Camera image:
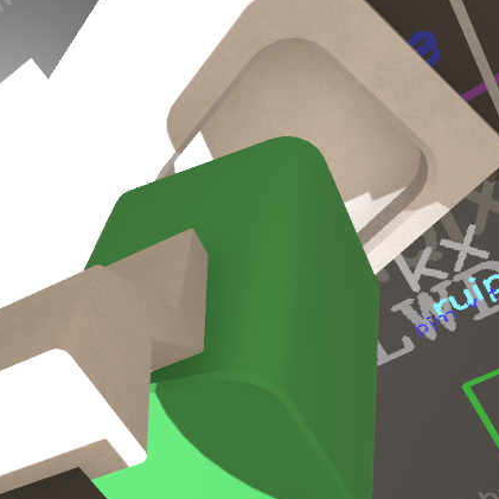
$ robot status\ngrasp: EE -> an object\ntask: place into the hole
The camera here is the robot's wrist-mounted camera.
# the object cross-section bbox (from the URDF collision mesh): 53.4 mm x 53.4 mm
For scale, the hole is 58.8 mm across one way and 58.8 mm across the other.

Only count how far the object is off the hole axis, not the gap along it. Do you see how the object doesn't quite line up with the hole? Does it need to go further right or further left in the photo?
It needs to go further right.
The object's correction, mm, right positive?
13.1 mm
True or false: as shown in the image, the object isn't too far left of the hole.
False
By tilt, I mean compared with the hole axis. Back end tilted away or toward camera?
away
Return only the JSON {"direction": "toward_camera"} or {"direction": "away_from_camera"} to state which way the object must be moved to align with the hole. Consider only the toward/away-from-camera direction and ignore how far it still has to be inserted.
{"direction": "toward_camera"}
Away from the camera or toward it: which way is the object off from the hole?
away
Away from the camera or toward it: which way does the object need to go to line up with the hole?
toward
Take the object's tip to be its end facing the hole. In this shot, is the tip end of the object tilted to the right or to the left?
It's tilted to the right.
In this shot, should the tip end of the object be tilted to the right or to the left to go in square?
It should be tilted to the left.
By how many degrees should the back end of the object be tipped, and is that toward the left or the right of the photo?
11°, toward the right.
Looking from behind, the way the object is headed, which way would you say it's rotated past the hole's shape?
Clockwise.
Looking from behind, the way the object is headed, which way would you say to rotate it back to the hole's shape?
Counterclockwise.
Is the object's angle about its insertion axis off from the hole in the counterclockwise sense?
No.
